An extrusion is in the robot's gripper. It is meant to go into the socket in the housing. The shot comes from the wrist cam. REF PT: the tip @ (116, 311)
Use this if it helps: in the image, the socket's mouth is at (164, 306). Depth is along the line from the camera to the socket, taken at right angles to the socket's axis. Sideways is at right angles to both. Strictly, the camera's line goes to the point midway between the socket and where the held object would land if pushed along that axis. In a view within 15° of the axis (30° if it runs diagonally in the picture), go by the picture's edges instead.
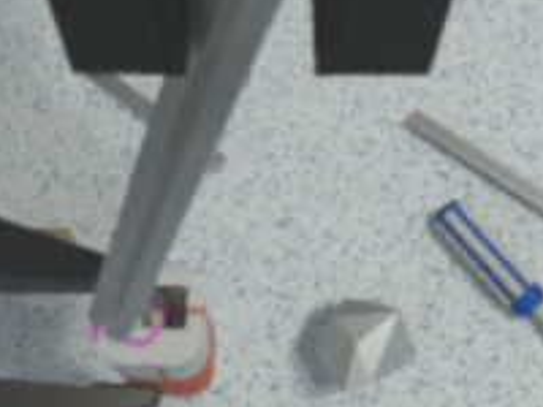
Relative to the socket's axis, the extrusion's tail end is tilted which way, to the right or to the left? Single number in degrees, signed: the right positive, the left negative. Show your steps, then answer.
Tip at (116, 311)
50 mm back along its center line: (163, 190)
If it were straight, that would be at (65, 227)
The difference has a component of 104.8 px to the right
At about 6.1 px/mm, that's 104.8 / 6.1 = 17.2 mm
Its tail end leans asin(17.2 / 50) = 20° that way, so its tip points to the left
Answer: 20
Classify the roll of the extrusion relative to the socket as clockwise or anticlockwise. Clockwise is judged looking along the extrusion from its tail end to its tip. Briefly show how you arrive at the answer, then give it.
Across its tip, its midline runs from (96, 301) to (137, 321)
Matched to the socket, that would run from (94, 307) to (139, 315)
So it's rolled about 20° clockwise
Answer: Clockwise
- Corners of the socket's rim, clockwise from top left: (142, 284), (188, 285), (186, 329), (139, 327)
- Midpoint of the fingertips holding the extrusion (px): (251, 25)
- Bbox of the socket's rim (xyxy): [139, 284, 188, 329]
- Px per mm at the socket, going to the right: 4.4
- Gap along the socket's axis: 7.4 mm
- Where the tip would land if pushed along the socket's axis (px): (122, 320)
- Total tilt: 20°
